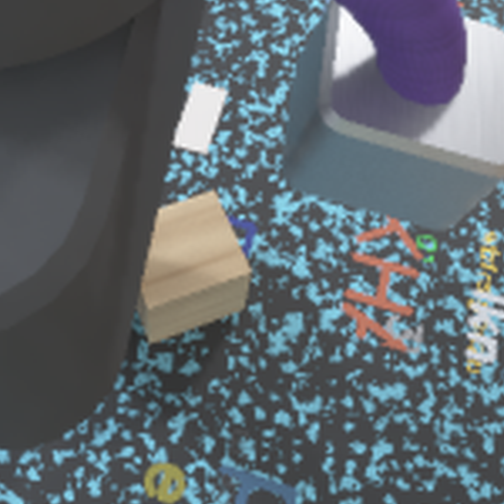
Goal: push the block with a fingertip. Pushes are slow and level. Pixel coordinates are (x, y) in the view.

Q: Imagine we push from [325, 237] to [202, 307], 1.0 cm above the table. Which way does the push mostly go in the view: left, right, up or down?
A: left

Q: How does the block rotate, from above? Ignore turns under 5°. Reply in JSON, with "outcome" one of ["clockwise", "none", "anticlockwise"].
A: {"outcome": "clockwise"}
